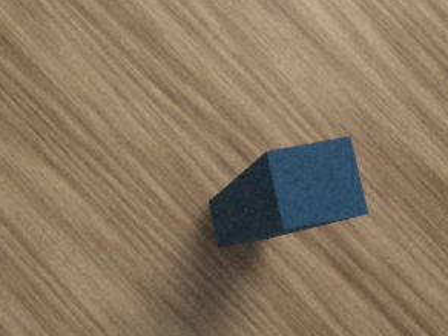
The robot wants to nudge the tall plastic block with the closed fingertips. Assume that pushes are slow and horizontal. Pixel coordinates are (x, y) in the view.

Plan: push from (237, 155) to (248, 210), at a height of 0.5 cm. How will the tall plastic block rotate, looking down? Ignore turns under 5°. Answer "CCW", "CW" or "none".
CW
